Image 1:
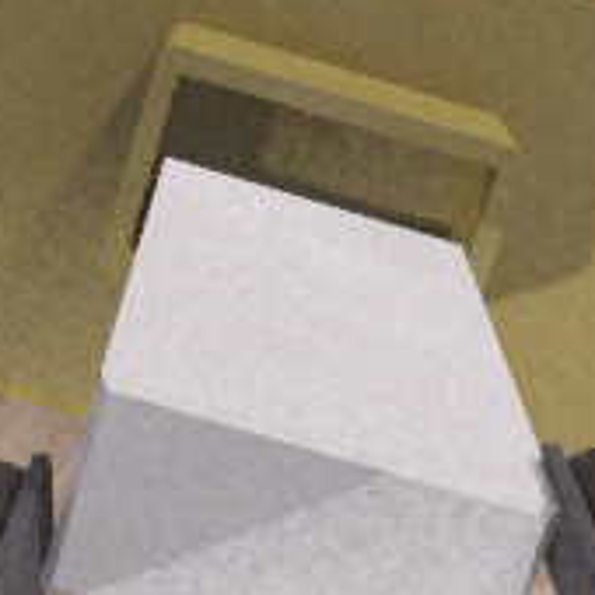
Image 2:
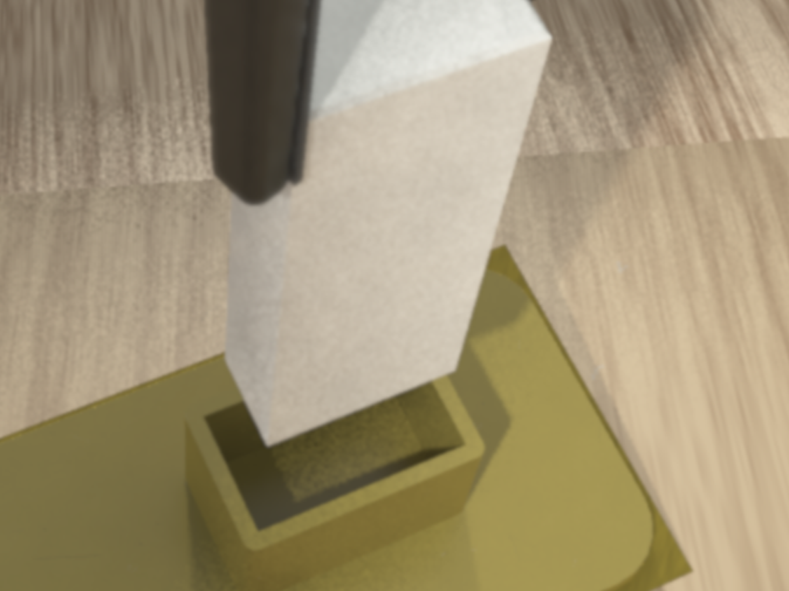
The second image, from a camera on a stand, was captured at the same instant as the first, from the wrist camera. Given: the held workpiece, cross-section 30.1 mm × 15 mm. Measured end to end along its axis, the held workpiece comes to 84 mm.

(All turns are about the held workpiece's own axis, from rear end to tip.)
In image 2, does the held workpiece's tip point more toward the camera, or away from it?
Away

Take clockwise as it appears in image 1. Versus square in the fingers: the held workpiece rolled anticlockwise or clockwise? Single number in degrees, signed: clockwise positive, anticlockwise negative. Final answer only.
18

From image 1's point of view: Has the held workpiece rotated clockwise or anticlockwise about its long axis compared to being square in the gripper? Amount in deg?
18° clockwise
